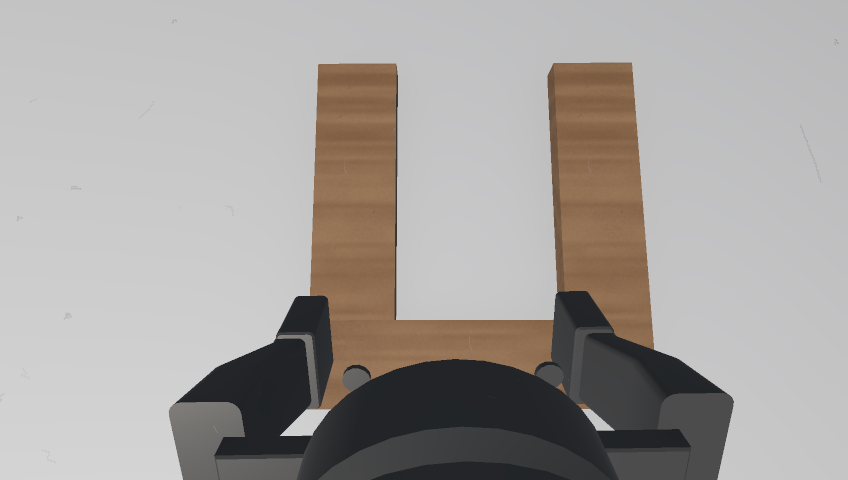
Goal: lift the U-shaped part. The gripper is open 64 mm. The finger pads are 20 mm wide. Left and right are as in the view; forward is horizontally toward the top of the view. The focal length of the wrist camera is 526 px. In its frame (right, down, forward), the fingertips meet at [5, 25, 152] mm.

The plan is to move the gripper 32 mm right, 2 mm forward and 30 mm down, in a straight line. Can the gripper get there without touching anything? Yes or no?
No
